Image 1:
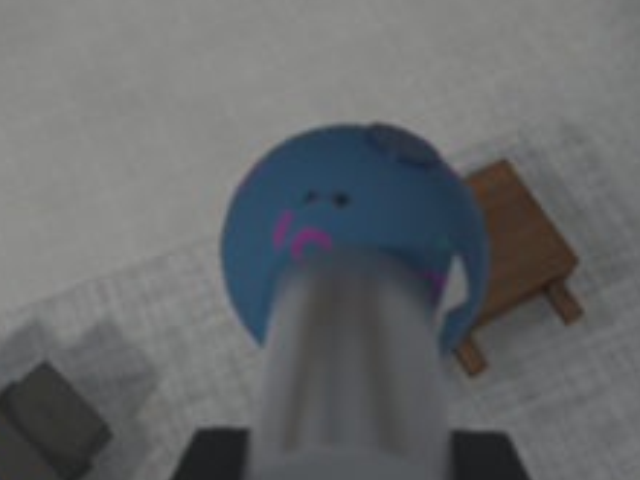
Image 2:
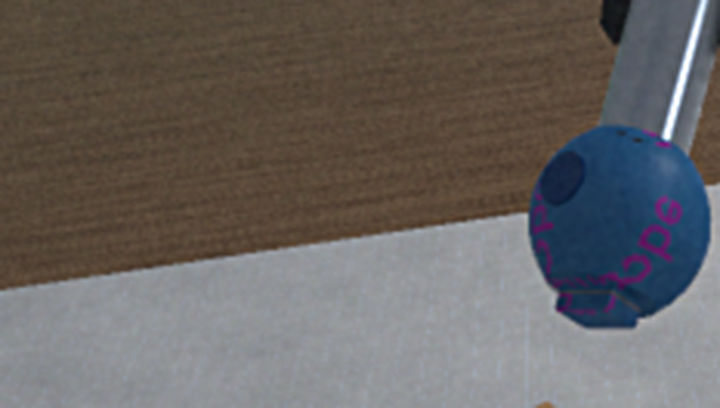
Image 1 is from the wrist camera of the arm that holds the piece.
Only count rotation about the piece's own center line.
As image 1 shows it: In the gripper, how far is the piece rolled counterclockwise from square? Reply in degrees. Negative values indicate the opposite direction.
-21
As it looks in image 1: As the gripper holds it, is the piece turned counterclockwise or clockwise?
clockwise
